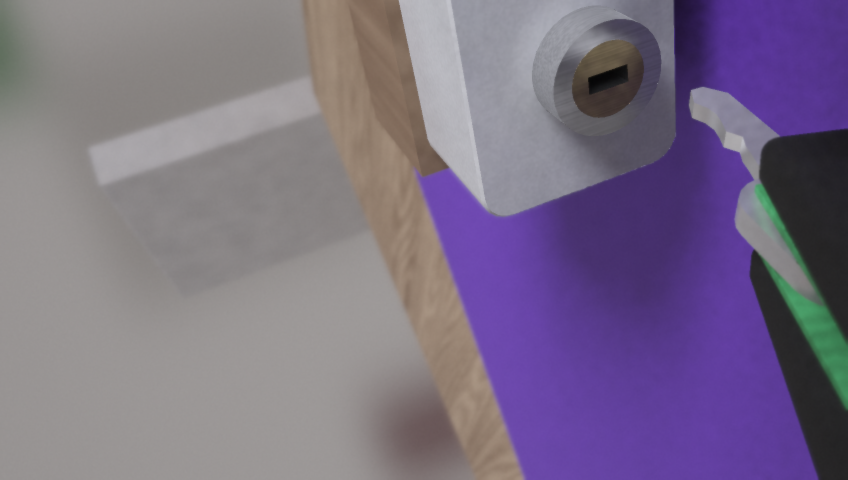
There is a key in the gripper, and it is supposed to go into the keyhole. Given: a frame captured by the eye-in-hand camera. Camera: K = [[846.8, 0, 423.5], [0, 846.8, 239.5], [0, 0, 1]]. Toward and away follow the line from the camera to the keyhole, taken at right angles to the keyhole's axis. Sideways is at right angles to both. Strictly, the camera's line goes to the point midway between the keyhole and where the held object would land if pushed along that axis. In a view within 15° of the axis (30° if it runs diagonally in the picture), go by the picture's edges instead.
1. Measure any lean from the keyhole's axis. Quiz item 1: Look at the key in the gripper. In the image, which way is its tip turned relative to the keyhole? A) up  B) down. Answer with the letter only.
A
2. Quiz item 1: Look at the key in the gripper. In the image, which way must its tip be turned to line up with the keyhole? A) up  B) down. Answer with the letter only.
B
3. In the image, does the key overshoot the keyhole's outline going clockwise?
Yes.
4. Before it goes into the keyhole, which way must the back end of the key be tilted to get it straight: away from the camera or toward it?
The back end must be tilted 4° toward the camera.
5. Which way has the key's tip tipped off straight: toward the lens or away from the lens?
Toward the lens, by 4°.
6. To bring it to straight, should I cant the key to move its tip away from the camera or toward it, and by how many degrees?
Tip away from the camera, 4°
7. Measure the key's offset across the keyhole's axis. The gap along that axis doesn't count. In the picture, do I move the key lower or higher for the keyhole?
Move it lower in the picture.
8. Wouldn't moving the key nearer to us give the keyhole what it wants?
Yes
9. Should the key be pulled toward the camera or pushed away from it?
pulled
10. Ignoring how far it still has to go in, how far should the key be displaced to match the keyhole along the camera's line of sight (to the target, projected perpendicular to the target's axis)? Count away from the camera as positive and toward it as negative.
-8.0 mm
